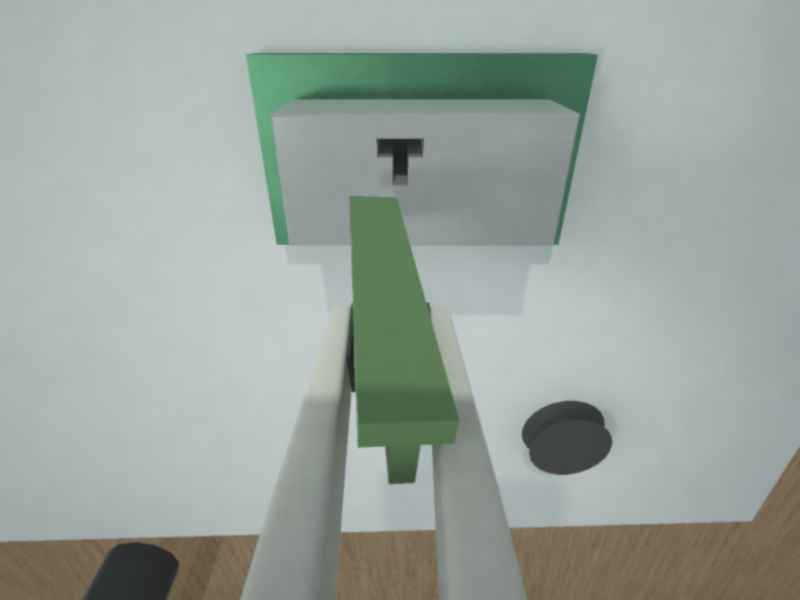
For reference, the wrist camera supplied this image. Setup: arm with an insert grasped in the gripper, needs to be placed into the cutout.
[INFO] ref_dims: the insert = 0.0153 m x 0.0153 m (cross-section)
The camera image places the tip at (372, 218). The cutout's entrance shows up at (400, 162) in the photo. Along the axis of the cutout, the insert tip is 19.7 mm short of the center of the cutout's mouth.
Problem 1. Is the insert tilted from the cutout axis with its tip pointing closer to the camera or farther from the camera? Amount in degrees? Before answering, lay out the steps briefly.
Tip at (372, 218)
50 mm back along its center line: (384, 302)
If it were straight, that would be at (361, 296)
The difference has a component of 5.2 px farther from the camera
At about 3.57 px/mm, that's 5.2 / 3.57 = 1.5 mm
Its tail end leans asin(1.5 / 50) = 2° that way, so its tip points closer to the camera
Answer: 2° closer
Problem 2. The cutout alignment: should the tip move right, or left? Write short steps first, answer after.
Tip at (372, 218), cutout at (400, 162)
Gap along the axis ≈ 19.7 mm
Pushed straight in, it lands at (375, 199)
Its miss has a component of 21.9 px left
Scale that way ≈ 2.76 px/mm
Offset = 21.9 / 2.76 = 7.9 mm
Answer: right
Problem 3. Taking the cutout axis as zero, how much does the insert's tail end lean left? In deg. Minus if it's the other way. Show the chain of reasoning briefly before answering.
Tip at (372, 218)
50 mm back along its center line: (384, 302)
If it were straight, that would be at (361, 296)
The difference has a component of 23.4 px right
At about 4.22 px/mm, that's 23.4 / 4.22 = 5.5 mm
Its tail end leans asin(5.5 / 50) = 6° that way, so its tip points left
Answer: -6
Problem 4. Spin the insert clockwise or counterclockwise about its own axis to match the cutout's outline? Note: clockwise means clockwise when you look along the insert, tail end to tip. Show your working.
Across its tip, its midline runs from (349, 218) to (395, 219)
Matched to the cutout, that would run from (349, 219) to (395, 217)
So it's rolled about 4° clockwise
Answer: counterclockwise
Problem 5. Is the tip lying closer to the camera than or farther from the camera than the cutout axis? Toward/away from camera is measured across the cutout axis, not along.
farther
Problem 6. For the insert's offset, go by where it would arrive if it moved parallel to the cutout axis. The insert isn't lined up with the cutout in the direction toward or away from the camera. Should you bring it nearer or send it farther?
Nearer
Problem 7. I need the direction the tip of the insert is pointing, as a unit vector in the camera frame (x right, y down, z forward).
[-0.11, -0.56, 0.82]
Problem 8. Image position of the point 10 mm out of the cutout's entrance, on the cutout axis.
(400, 170)
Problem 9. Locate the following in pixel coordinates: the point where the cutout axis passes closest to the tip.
(400, 178)
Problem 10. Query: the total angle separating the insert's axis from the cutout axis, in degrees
7
